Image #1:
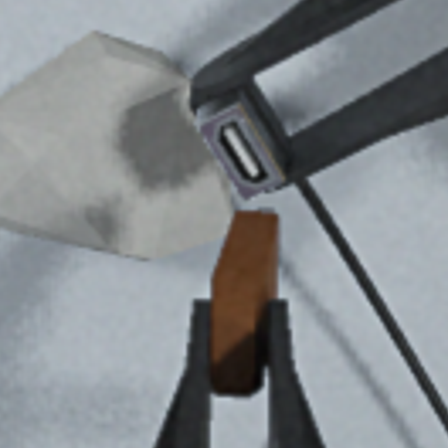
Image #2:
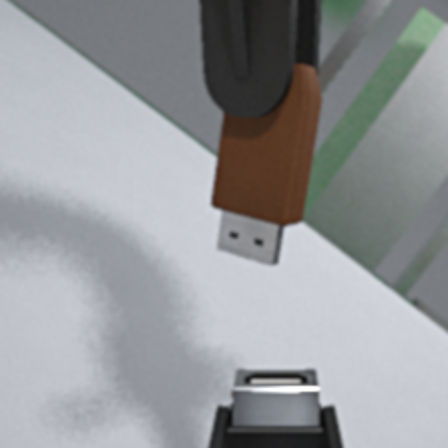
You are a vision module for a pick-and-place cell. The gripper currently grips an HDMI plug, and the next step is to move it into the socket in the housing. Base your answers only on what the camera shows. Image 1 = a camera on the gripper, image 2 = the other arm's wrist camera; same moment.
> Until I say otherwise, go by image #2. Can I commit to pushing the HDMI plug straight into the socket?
No. Tilt the HDMI plug's rear end 9 degrees to the left, pivoting on its tip. Twist it 30 degrees anticlockwise, as seen from its rear end. Move the HDMI plug 5.7 mm to the right and 0.6 mm away from the viewer. Then slide it straight in.
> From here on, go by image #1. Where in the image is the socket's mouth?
(241, 154)
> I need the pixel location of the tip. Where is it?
(260, 244)
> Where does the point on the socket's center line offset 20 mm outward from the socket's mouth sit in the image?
(241, 197)
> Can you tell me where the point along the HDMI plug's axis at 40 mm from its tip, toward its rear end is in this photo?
(233, 349)
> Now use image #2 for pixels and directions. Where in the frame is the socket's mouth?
(275, 378)
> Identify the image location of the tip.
(248, 256)
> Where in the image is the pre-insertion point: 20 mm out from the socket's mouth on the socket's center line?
(275, 297)
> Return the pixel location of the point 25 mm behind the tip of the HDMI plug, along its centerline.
(266, 139)
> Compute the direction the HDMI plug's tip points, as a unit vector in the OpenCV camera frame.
[-0.16, 0.97, 0.18]
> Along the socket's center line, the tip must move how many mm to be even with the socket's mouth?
29.4 mm
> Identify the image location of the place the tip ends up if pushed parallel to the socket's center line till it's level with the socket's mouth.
(250, 379)
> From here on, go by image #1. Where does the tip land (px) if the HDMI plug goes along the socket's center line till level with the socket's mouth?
(258, 175)
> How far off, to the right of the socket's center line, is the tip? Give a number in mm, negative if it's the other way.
3.4
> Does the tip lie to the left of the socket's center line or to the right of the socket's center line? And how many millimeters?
Right, 3.4 mm
